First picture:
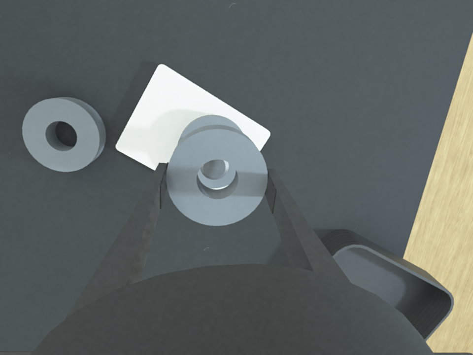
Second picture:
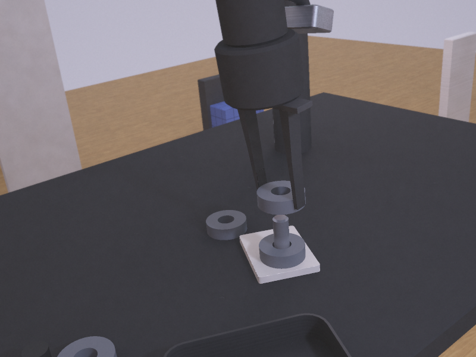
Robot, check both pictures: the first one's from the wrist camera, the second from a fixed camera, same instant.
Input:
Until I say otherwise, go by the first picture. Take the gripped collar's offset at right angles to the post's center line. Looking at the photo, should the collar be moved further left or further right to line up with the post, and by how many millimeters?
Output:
Further left, 1.1 mm
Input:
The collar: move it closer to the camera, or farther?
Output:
Farther
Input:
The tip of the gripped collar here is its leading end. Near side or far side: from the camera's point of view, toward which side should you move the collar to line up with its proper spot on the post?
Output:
Far side
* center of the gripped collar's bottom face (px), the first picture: (216, 171)
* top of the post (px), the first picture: (214, 167)
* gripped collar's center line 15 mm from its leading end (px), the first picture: (217, 179)
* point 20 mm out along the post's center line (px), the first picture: (215, 176)
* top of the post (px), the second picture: (280, 217)
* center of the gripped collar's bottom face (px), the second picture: (281, 203)
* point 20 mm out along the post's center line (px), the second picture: (279, 201)
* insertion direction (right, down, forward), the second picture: [0.08, 0.91, 0.41]
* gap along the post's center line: 16.8 mm
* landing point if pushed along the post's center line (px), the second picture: (282, 216)
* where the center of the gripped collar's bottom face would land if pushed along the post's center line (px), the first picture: (215, 163)
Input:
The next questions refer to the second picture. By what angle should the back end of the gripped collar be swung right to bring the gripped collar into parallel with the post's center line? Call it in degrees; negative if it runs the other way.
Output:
0
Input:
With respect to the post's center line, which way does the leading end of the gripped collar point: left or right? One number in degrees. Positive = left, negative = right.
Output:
0
